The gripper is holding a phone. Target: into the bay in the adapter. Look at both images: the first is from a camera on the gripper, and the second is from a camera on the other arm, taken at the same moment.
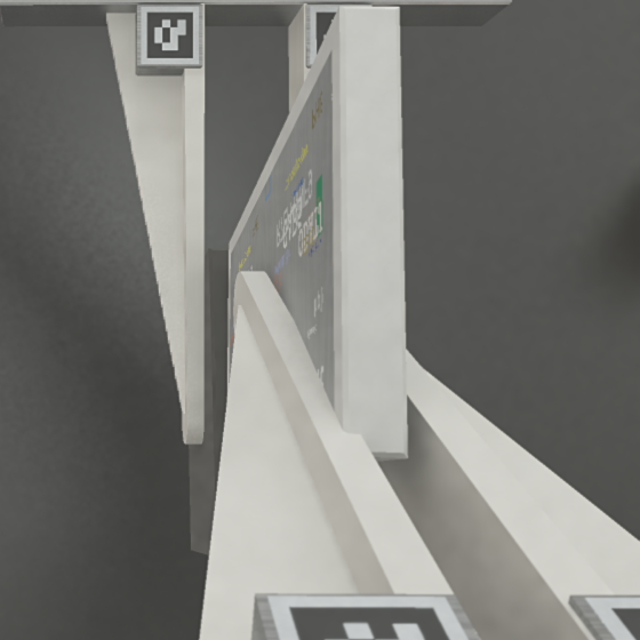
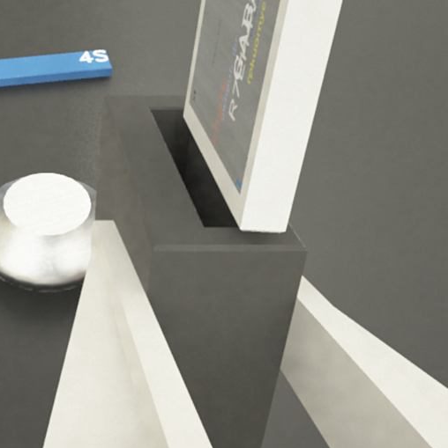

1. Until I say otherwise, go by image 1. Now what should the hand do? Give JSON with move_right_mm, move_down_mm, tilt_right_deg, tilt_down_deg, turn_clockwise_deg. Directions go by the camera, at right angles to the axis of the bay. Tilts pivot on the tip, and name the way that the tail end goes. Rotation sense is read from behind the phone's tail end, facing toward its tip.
{"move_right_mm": 3.1, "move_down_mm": 8.7, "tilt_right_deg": 2, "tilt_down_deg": -2, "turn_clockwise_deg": -2}
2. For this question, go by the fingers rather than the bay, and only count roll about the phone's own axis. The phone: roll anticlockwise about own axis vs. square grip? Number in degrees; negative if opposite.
-2
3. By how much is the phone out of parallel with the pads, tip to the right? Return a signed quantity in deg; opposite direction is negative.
2
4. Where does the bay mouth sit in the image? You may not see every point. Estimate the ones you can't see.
x=255, y=393
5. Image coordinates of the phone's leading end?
x=242, y=356
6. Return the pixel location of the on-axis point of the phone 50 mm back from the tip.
x=275, y=322
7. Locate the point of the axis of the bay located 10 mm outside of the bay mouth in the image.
x=263, y=388
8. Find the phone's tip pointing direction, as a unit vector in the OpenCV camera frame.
[0.05, 0.17, 0.98]
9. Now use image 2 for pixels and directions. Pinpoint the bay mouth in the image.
x=198, y=157
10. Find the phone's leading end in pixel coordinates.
x=225, y=167
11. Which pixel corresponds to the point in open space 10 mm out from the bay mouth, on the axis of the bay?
x=205, y=111
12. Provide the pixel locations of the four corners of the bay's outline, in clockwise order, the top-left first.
x=150, y=107, x=193, y=107, x=265, y=226, x=204, y=226
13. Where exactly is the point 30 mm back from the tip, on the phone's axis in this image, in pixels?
x=255, y=10
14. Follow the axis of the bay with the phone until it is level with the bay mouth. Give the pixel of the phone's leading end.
x=224, y=175
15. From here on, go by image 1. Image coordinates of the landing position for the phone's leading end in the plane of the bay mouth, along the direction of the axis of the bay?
x=241, y=357
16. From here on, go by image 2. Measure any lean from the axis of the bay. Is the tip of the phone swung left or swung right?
It's swung left.
